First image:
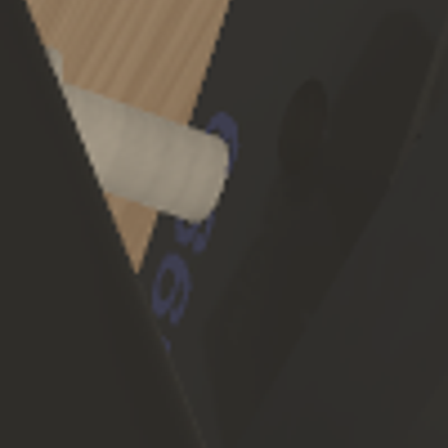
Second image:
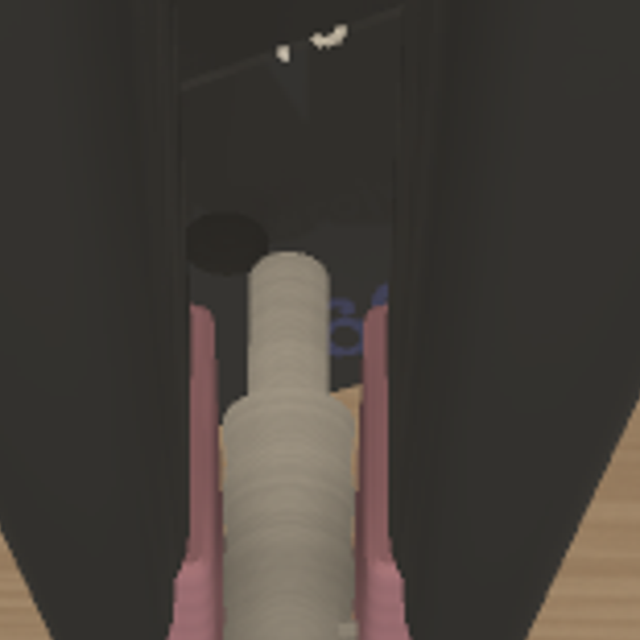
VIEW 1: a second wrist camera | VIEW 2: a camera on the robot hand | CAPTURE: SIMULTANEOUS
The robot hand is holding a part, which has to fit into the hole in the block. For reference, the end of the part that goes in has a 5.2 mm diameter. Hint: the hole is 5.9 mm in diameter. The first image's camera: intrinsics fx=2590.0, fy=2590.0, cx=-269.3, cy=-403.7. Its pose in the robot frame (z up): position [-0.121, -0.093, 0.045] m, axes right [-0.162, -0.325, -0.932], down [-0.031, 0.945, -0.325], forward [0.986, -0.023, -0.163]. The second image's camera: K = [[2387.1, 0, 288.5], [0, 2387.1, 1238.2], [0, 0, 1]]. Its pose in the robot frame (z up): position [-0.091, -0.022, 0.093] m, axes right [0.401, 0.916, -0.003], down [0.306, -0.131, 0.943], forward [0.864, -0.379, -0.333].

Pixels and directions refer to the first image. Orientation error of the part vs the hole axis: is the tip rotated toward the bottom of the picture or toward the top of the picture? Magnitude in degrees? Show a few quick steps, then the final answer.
Tip at (209, 180)
10 mm back along its center line: (53, 125)
If it were straight, that would be at (54, 131)
The difference has a component of 5.2 px toward the top of the picture
At about 17.28 px/mm, that's 5.2 / 17.28 = 0.3 mm
Its rear end leans asin(0.3 / 10) = 2° that way, so its tip points toward the bottom of the picture
Final answer: down, 2 deg
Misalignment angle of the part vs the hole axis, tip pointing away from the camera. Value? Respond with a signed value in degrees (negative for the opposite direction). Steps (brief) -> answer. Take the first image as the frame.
If it were straight, the part would be seen about 67° from end-on
It's seen about 70° from end-on
Its rear end leans 70 - 67 = 3° further from the camera, so its tip points nearer to the camera
Final answer: -3
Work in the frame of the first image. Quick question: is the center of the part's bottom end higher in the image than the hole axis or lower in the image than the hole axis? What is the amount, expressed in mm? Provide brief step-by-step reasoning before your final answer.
Tip at (209, 180), hole at (302, 126)
Gap along the axis ≈ 4.6 mm
Pushed straight in, it lands at (278, 202)
Its miss has a component of 80.0 px toward the bottom of the picture
Scale that way ≈ 17.0 px/mm
Offset = 80.0 / 17.0 = 4.7 mm
Final answer: lower, 4.7 mm
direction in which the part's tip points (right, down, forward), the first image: [0.93, 0.35, 0.10]
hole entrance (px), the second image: (225, 244)
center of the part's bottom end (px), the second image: (288, 277)
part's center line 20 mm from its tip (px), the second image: (288, 547)
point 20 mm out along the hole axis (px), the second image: (221, 495)
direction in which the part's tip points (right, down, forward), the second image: [0.00, -0.96, 0.27]
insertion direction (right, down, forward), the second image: [0.00, -0.94, 0.33]
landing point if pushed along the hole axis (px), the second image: (288, 221)
